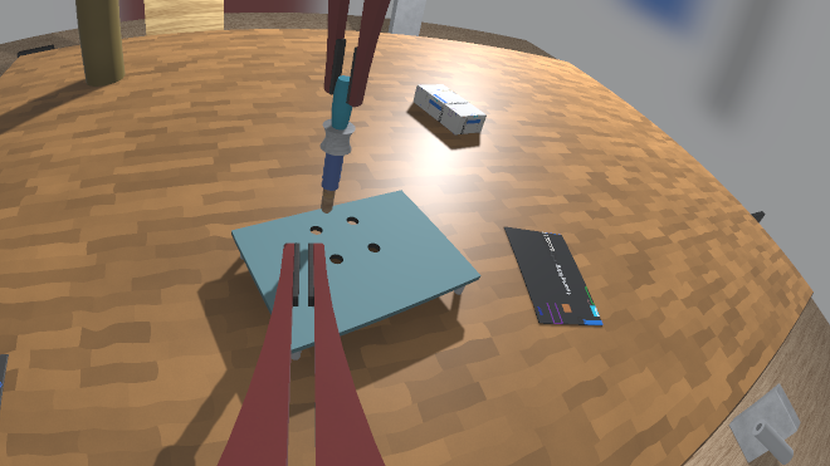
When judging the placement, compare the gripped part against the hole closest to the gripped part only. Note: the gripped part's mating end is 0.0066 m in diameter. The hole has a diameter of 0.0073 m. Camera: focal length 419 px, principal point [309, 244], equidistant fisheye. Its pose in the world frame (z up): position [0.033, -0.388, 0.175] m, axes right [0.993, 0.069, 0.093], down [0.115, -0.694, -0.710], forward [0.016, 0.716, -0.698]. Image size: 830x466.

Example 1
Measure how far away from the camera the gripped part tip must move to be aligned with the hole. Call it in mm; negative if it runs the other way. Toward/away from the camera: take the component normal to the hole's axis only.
-3.8
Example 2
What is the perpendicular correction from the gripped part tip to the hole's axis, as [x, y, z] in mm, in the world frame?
[-3.9, -3.6, 0.0]
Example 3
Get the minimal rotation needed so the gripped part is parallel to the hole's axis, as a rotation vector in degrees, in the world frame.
[0, 0, 0]
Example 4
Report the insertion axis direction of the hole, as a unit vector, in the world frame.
[0.00, 0.00, -1.00]
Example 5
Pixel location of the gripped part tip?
[326, 210]
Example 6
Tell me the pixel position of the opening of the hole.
[316, 230]
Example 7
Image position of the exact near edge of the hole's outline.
[315, 234]
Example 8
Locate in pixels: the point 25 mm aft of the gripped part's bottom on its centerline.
[331, 173]
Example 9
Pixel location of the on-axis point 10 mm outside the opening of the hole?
[318, 216]
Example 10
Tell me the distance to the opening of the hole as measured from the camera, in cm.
23.4 cm
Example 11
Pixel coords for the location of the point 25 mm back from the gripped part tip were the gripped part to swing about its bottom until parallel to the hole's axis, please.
[331, 173]
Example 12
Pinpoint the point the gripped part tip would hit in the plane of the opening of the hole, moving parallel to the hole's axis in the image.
[323, 226]
